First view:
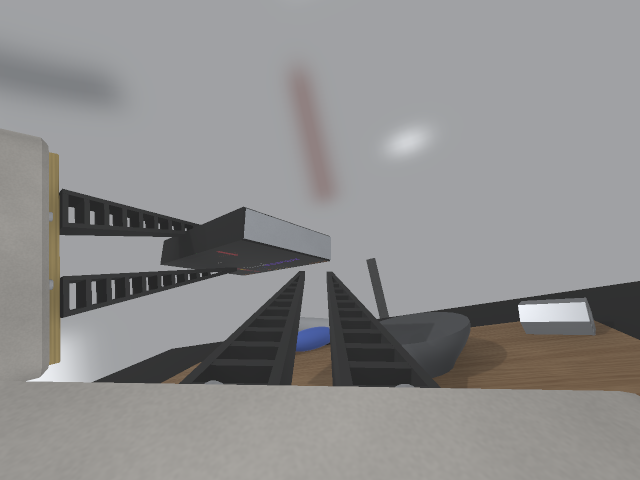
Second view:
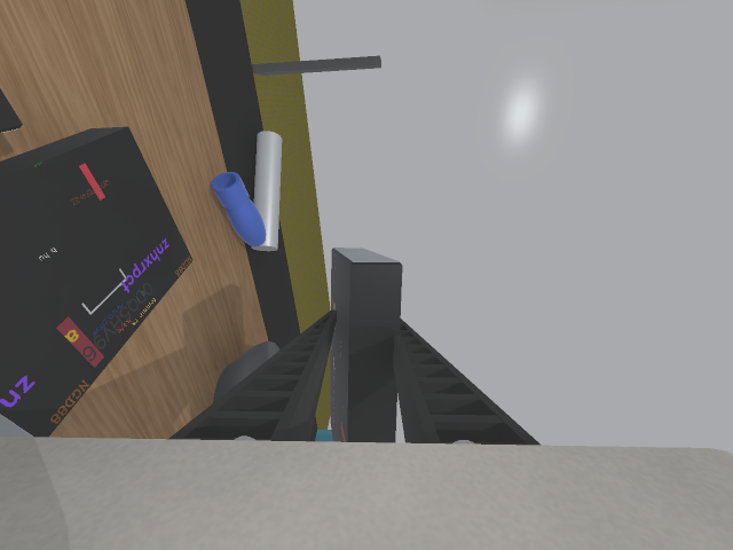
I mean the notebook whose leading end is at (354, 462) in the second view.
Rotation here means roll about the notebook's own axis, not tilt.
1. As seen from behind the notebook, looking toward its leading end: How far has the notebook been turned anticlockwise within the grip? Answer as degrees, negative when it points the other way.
11
